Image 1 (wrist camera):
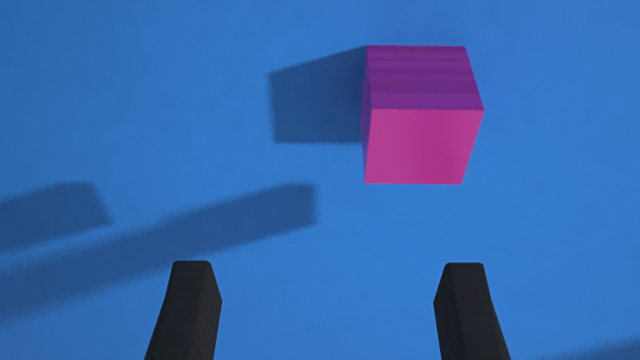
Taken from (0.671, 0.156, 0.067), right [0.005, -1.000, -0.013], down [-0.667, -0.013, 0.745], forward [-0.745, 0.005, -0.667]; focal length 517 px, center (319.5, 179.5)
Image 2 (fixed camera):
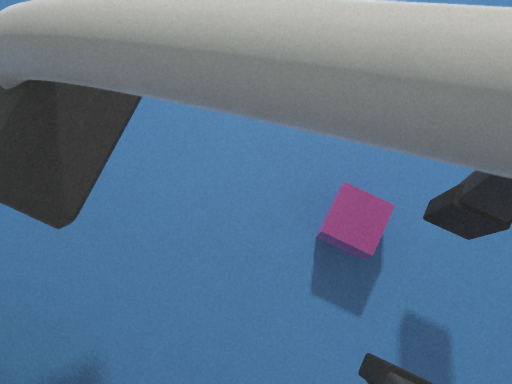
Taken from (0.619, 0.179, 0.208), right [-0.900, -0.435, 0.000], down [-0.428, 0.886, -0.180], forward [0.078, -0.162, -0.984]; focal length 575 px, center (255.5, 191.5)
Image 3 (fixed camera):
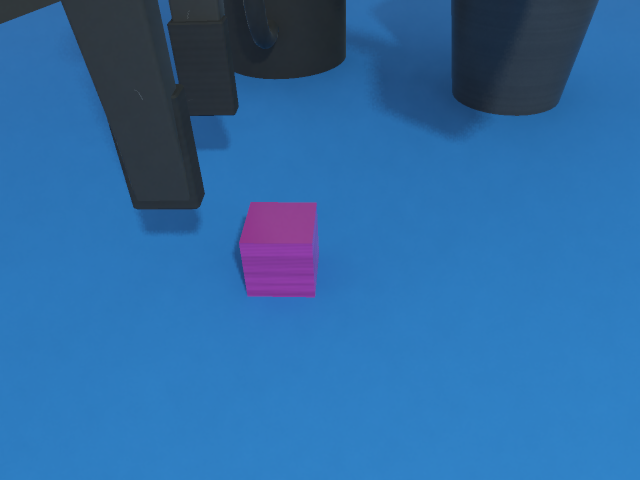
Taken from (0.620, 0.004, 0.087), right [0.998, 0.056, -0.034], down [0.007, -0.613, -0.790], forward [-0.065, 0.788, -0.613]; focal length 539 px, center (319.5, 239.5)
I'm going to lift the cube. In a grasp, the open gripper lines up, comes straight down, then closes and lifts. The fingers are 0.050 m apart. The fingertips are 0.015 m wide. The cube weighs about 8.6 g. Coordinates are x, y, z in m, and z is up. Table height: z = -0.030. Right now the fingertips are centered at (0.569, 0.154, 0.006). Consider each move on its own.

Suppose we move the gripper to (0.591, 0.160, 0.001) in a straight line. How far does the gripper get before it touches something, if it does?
All the way

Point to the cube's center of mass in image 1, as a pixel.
(414, 115)

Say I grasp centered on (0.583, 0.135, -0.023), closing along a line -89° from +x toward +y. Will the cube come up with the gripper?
Yes

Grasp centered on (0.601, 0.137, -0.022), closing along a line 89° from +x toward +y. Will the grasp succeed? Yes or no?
Yes
